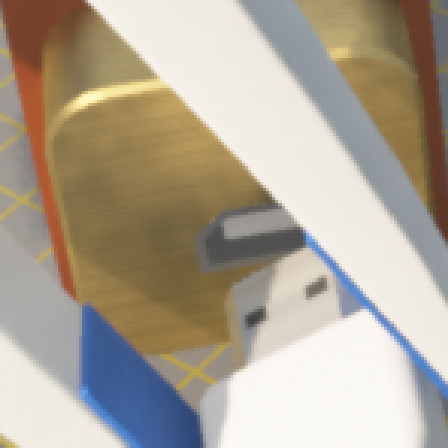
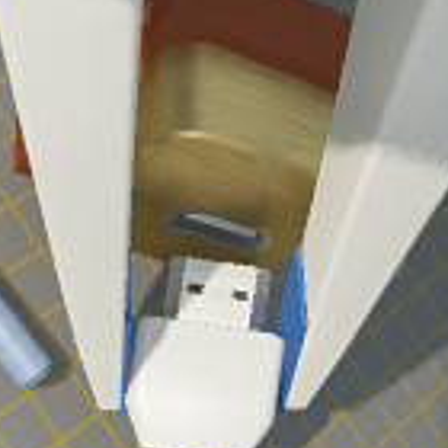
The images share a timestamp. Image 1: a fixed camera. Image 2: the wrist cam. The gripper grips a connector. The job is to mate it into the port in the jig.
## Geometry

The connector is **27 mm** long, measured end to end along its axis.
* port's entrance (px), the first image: (287, 229)
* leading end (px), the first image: (292, 268)
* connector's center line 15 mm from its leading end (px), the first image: (321, 423)
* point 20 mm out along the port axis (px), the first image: (310, 391)
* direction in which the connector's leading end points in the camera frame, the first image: [-0.24, -0.73, 0.64]
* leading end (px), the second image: (221, 264)
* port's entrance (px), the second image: (221, 230)
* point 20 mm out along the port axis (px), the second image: (219, 363)
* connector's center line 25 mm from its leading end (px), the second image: (193, 442)
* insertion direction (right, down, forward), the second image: [0.03, -0.97, 0.26]
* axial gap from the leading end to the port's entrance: 5.3 mm
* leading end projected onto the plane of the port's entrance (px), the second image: (221, 229)
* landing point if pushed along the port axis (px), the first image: (286, 227)
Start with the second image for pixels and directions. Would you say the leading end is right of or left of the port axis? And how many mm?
right, 0.1 mm
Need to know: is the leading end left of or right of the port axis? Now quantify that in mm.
right, 0.1 mm
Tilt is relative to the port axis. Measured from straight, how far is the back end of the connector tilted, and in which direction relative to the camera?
16°, away from the camera
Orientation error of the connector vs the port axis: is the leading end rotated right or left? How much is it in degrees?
right, 8 deg
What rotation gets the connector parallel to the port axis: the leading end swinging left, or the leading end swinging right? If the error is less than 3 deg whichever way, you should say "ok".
left
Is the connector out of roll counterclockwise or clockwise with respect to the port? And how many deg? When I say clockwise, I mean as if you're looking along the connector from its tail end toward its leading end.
counterclockwise, 29 deg
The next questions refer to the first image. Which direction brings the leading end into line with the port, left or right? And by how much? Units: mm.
0.0 mm
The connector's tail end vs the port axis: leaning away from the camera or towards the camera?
away
